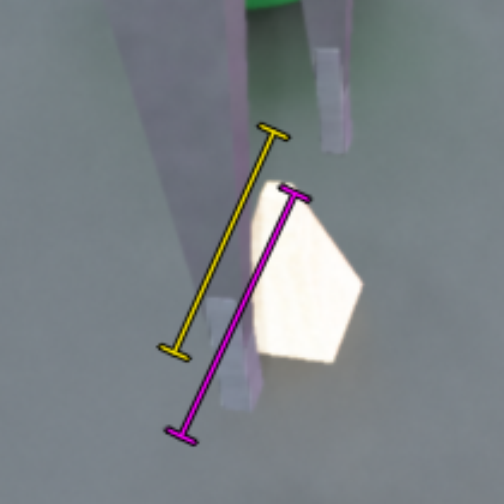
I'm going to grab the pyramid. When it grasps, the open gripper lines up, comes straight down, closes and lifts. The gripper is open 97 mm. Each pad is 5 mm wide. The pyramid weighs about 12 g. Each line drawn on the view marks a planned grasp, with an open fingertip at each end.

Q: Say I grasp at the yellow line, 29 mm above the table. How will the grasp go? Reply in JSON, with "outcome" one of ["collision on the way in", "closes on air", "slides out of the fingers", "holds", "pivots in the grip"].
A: {"outcome": "closes on air"}
